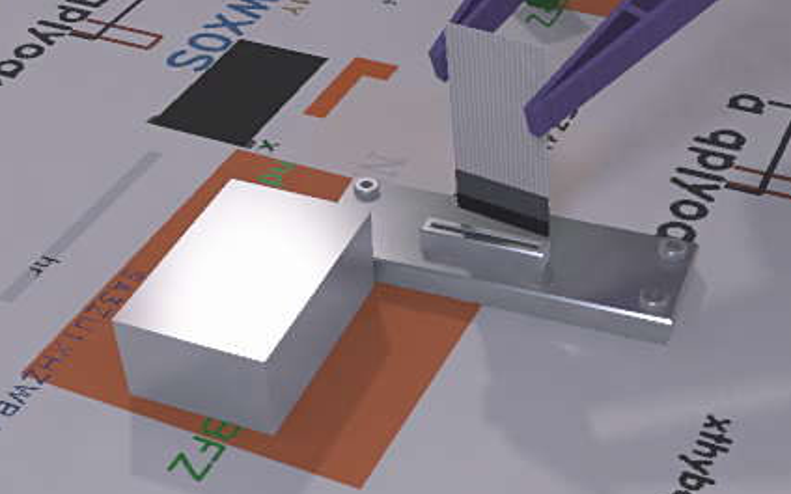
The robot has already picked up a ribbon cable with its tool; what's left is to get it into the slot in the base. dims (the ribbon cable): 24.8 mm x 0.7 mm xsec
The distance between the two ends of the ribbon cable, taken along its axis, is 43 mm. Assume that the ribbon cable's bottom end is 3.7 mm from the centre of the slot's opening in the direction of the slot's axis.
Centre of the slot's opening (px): [484, 235]
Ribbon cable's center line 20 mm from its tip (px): [498, 140]
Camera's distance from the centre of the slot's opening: 29.5 cm
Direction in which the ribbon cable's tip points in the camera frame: [0.12, 0.66, 0.74]
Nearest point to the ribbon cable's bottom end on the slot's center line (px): [485, 221]
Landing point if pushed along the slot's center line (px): [501, 234]
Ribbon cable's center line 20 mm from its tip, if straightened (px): [507, 142]

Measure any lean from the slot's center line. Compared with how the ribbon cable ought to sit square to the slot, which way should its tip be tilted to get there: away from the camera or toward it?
Away from the camera

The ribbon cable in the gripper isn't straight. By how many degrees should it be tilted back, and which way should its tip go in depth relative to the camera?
2°, tip away from the camera

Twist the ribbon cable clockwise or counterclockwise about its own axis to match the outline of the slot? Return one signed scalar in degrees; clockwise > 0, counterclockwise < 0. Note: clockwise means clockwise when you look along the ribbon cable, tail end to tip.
-18

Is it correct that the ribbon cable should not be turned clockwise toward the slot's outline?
Yes

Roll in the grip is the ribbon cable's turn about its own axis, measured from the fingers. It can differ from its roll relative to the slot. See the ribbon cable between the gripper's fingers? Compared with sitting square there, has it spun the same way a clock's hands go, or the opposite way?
It has spun the opposite way to a clock's hands, by 8°.

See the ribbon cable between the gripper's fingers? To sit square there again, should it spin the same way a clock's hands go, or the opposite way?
It should spin the same way as a clock's hands, by 8°.

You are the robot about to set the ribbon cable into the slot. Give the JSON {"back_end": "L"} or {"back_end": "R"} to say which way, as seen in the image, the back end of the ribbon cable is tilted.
{"back_end": "L"}
